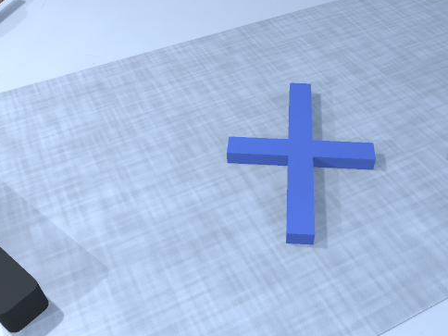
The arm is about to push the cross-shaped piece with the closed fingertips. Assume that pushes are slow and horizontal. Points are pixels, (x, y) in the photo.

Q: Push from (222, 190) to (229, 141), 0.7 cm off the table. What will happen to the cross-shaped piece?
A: It slides, and turns clockwise by about 15° (seen from above).
